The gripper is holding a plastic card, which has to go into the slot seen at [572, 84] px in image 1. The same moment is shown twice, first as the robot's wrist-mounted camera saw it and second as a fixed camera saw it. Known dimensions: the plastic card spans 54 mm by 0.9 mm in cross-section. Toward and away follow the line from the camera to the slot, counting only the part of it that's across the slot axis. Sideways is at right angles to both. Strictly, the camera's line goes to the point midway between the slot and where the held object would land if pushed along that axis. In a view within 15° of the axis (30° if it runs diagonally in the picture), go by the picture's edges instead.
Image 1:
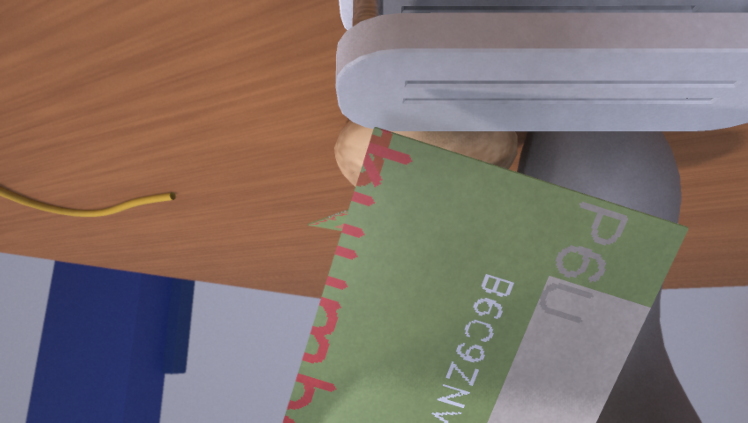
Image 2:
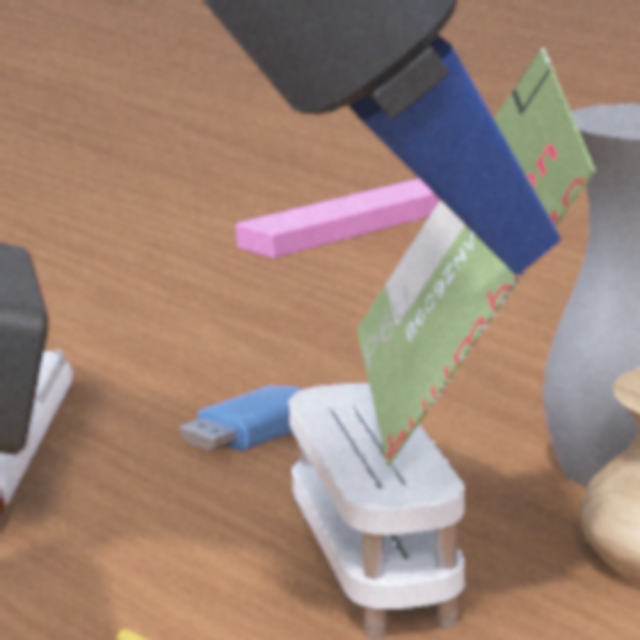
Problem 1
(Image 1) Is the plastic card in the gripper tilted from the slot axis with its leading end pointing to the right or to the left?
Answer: right
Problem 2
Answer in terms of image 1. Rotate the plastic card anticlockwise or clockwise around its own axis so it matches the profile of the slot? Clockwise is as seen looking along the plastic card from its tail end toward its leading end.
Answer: anticlockwise
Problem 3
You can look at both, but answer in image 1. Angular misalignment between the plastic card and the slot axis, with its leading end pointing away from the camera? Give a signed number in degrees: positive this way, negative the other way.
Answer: -20
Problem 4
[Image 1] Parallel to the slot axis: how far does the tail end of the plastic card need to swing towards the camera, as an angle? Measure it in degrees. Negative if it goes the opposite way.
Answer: 20
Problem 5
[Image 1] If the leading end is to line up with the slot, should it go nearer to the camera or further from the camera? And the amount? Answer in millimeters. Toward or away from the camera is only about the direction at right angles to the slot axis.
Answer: 0.2 mm nearer
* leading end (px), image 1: (532,176)
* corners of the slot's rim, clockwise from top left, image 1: (414,82), (733,82), (727,86), (413,86)
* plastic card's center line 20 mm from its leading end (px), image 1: (489,286)
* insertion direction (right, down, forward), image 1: [0.00, -0.96, 0.26]
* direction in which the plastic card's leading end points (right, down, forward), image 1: [0.30, -0.93, -0.21]
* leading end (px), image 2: (372,395)
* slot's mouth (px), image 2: (354,445)
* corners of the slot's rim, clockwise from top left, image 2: (329,408), (333,407), (383,485), (378,486)
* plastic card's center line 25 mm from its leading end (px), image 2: (425,316)
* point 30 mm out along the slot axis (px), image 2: (350,327)
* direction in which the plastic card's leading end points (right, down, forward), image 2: [-0.58, 0.69, 0.43]
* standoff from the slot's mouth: 15.2 mm
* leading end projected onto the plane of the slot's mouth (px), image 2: (373,454)
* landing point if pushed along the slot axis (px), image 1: (524,93)
